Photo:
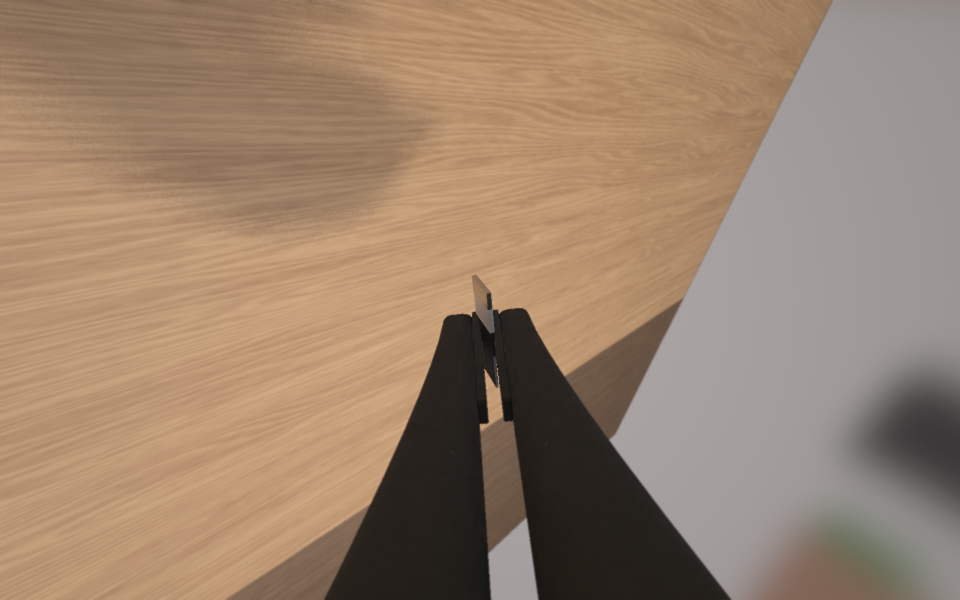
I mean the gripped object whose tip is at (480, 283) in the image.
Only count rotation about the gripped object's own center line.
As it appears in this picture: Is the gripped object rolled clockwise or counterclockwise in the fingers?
Counterclockwise
